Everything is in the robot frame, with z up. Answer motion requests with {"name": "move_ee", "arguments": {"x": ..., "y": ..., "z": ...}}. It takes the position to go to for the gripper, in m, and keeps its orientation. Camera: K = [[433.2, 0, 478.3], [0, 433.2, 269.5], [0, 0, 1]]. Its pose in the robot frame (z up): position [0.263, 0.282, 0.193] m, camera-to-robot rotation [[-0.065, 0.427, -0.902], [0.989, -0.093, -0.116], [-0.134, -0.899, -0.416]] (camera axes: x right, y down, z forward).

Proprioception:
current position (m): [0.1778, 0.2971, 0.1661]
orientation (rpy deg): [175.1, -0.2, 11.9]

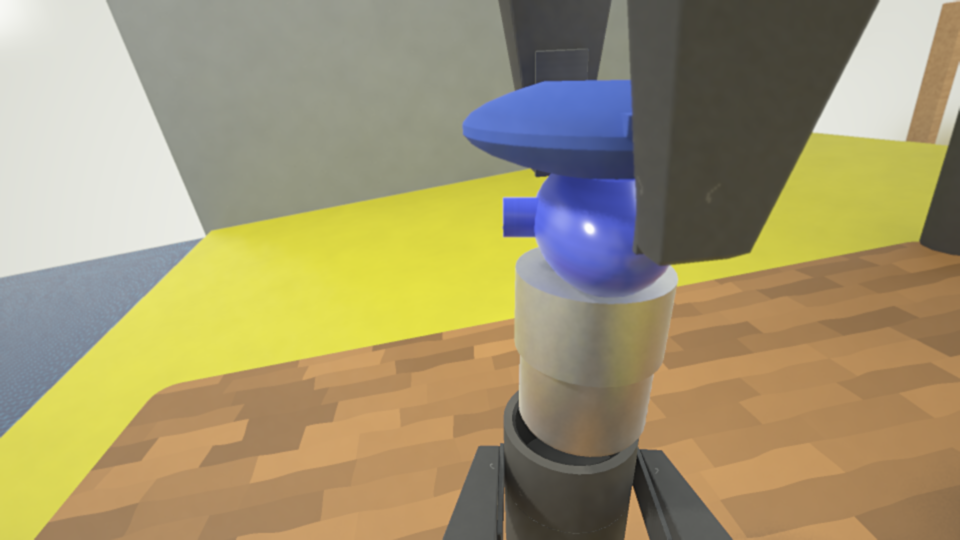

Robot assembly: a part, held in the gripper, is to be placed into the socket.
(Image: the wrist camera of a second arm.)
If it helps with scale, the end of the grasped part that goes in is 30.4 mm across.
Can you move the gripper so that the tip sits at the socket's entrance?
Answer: {"name": "move_ee", "arguments": {"x": 0.1675, "y": 0.2952, "z": 0.1535}}
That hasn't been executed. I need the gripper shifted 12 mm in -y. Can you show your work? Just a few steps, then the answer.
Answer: Now at [0.1778, 0.2971, 0.1661]
Move by [0.0000, -0.0120, 0.0000]
x: 0.1778 + 0.0000 = 0.1778
y: 0.2971 - 0.0120 = 0.2851
z: 0.1661 + 0.0000 = 0.1661
=> {"name": "move_ee", "arguments": {"x": 0.1778, "y": 0.2851, "z": 0.1661}}
